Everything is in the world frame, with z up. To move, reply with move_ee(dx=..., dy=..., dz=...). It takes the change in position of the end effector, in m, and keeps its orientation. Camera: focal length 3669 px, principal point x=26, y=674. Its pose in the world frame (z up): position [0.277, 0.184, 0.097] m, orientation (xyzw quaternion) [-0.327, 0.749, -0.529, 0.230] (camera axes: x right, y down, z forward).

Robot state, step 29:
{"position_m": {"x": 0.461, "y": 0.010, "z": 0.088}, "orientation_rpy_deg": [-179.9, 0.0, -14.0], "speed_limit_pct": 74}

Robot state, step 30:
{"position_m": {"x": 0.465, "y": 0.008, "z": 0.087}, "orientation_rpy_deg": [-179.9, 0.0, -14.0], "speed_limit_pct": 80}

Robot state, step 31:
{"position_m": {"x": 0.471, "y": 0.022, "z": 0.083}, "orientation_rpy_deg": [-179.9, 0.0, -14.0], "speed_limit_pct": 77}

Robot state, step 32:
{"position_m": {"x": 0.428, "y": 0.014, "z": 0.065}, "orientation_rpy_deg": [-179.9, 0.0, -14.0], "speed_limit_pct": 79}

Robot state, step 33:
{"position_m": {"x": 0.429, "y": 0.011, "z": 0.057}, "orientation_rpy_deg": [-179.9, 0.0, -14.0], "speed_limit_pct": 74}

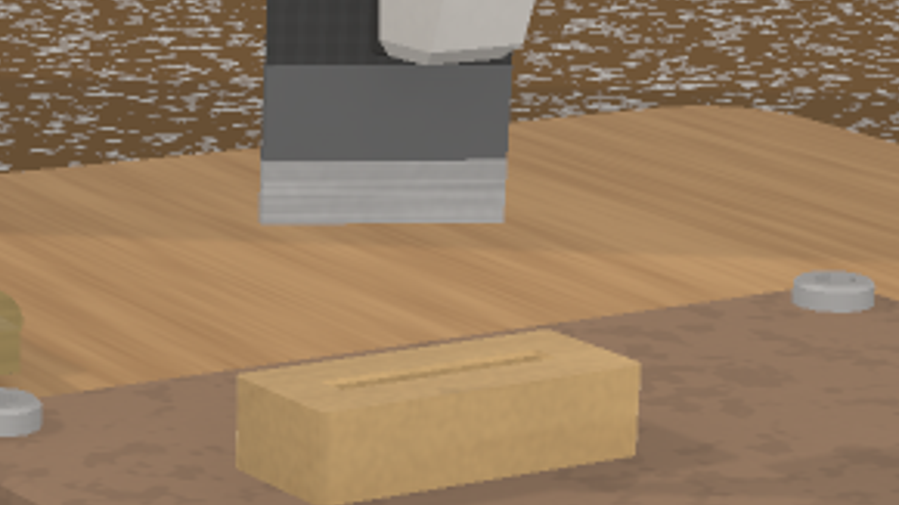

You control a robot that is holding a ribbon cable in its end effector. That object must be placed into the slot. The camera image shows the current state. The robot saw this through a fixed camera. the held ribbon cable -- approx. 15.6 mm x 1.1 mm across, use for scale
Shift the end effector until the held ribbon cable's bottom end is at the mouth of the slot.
move_ee(dx=-0.001, dy=-0.005, dz=-0.010)

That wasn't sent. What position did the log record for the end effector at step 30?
{"x": 0.465, "y": 0.008, "z": 0.087}
